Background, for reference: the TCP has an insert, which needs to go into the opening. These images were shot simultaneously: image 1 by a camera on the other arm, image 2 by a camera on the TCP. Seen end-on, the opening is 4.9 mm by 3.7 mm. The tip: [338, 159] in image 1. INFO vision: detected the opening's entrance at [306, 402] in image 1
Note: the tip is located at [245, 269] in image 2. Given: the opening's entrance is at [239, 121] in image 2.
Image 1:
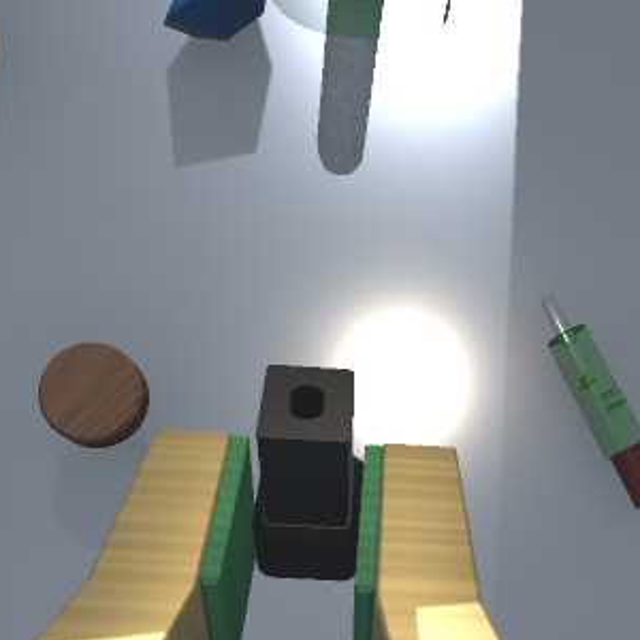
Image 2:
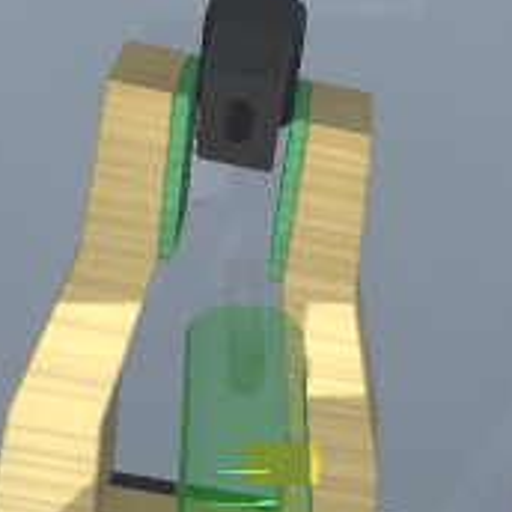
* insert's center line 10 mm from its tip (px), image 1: [352, 31]
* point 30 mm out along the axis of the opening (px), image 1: [296, 119]
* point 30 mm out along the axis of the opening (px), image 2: [213, 251]
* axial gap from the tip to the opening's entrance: 28 mm
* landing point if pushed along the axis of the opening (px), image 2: [264, 146]
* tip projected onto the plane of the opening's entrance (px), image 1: [338, 419]
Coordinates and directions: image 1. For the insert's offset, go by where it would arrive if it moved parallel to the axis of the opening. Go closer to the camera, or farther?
Farther.
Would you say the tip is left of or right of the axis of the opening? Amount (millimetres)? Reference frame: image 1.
right, 3 mm
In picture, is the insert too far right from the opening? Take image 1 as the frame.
Yes
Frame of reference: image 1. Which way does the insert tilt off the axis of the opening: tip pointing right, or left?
left
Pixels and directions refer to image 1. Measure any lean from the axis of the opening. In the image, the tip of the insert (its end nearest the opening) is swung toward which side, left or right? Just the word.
left
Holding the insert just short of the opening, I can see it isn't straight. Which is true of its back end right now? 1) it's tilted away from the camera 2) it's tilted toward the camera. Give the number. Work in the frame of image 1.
2
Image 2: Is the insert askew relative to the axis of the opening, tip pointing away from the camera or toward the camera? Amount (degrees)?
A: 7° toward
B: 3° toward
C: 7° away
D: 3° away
A
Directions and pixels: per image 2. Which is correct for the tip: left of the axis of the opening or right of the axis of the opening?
right
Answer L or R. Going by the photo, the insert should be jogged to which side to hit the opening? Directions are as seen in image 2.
L
